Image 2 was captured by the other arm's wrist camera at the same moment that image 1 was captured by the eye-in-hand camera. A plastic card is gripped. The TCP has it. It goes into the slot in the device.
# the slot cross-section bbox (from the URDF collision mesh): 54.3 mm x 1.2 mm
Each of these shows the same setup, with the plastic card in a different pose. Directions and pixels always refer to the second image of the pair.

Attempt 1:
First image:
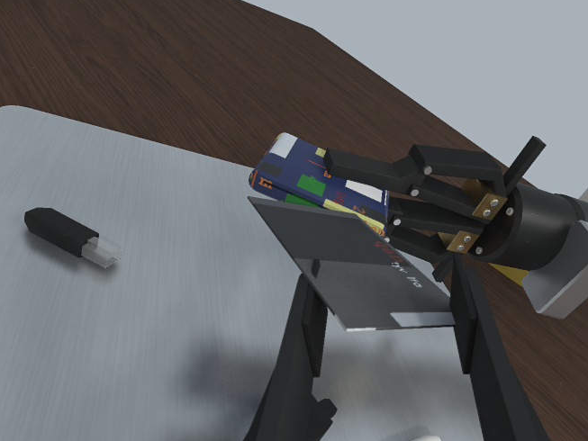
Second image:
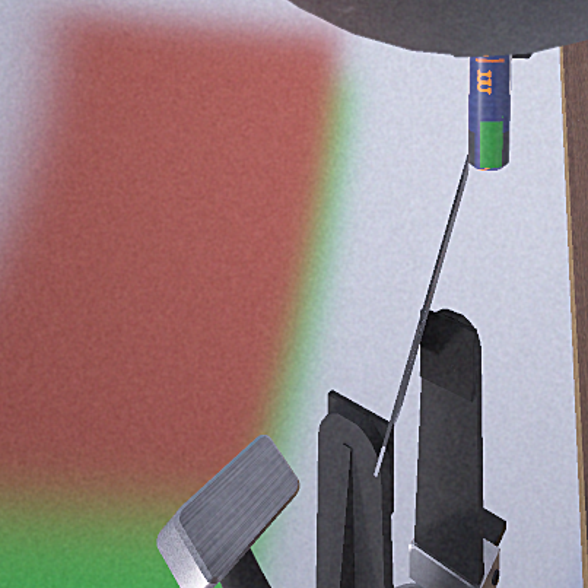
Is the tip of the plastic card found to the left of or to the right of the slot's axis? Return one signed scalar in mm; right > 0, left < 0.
-6.3
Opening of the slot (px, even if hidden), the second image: (485, 128)
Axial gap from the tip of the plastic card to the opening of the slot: 15.9 mm

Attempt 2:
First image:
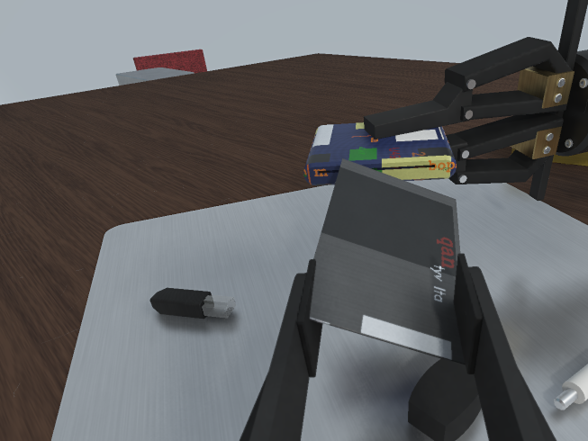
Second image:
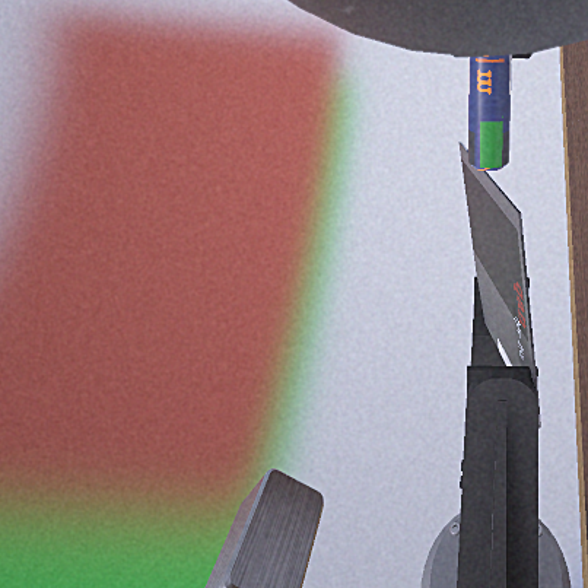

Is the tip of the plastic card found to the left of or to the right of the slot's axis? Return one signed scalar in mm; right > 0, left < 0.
0.1
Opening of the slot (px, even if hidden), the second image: (485, 128)
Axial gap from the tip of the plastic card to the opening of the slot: 11.6 mm

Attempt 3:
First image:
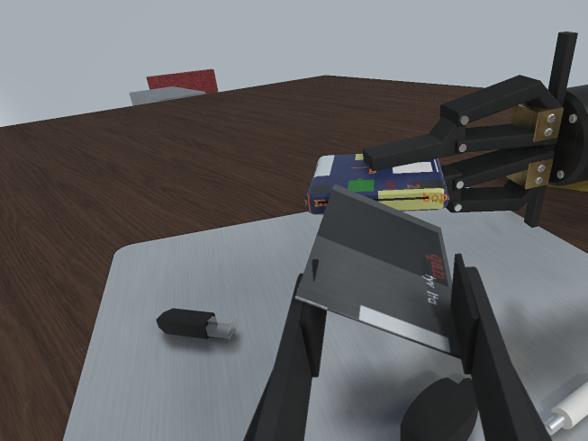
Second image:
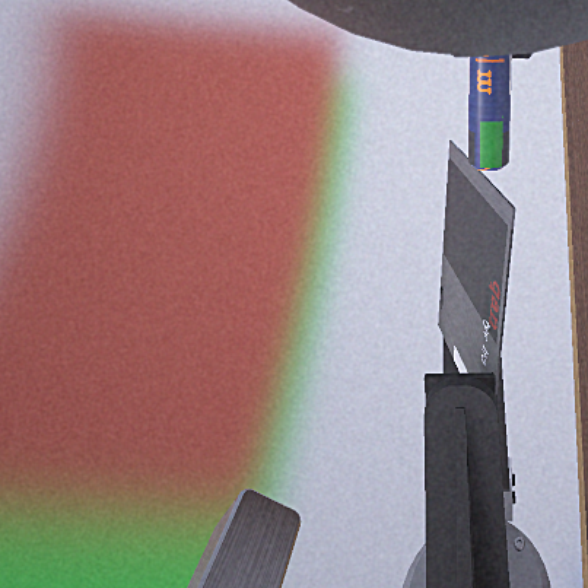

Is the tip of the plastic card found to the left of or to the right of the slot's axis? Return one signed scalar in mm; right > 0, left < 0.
-2.5
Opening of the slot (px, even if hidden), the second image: (485, 128)
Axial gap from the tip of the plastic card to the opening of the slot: 11.9 mm

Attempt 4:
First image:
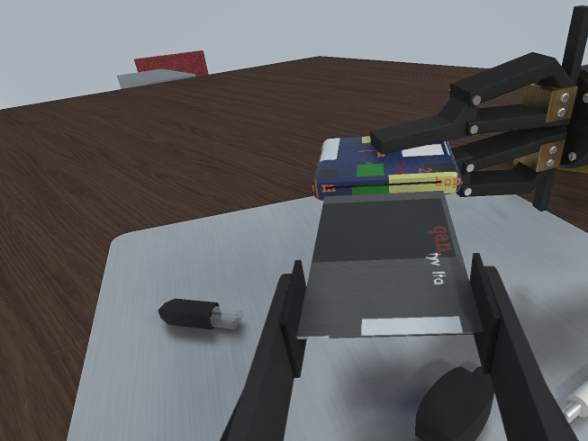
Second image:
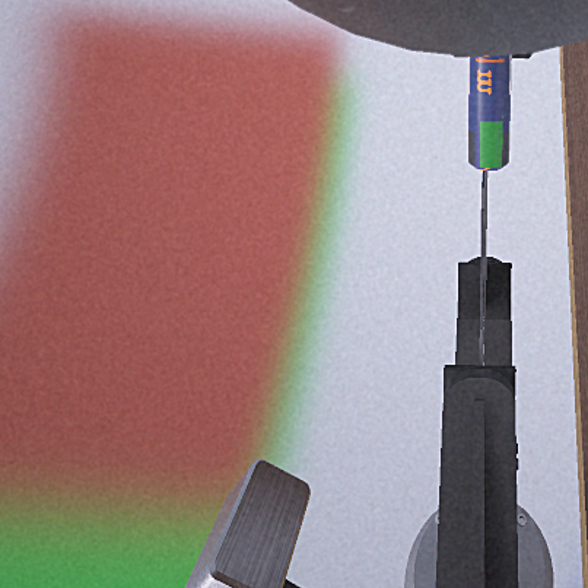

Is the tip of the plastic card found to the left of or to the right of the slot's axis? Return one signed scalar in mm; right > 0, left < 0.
0.0
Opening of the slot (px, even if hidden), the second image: (485, 128)
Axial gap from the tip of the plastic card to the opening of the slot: 9.1 mm

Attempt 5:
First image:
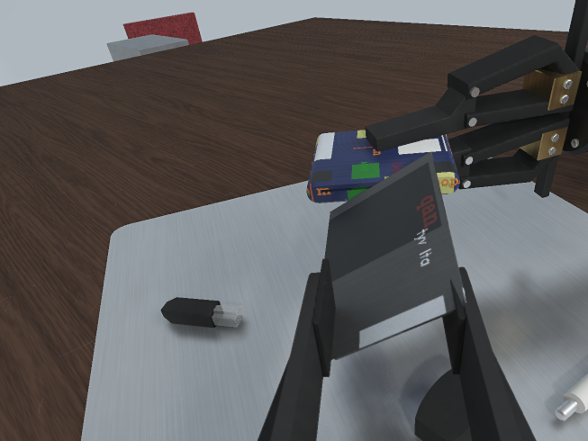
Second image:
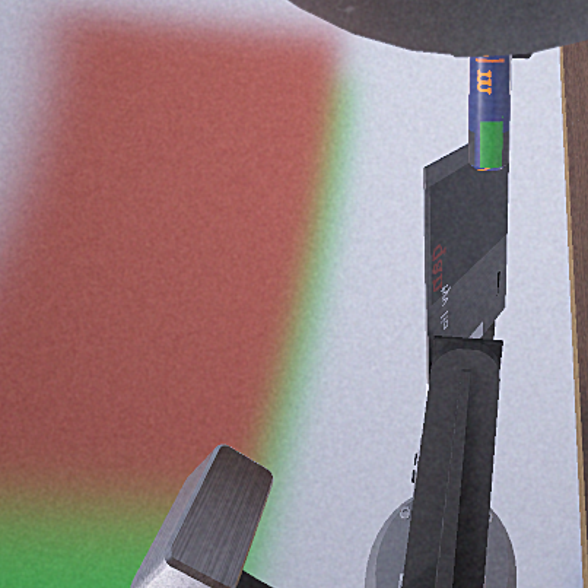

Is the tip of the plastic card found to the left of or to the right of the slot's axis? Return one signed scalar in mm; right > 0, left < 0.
-4.7
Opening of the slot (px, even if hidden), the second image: (485, 128)
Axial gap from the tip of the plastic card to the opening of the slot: 4.8 mm

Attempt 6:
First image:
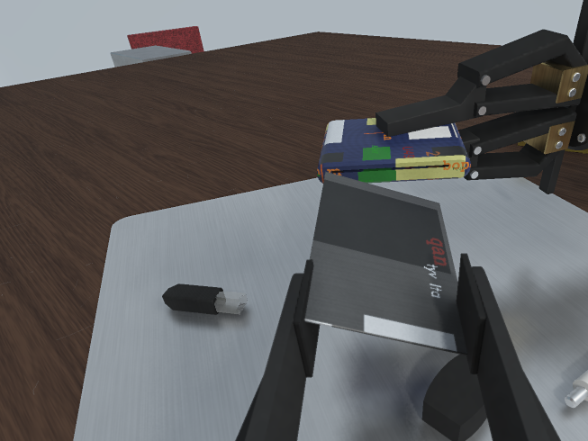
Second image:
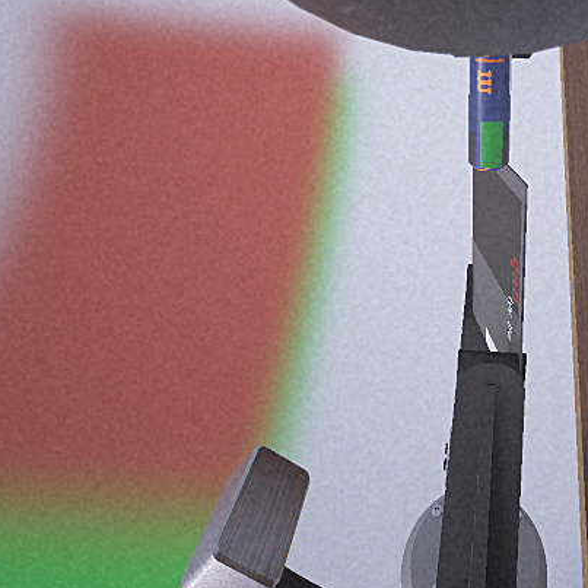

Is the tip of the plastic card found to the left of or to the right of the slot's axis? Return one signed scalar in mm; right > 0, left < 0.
4.1
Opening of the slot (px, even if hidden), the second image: (485, 128)
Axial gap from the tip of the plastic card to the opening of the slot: 10.4 mm
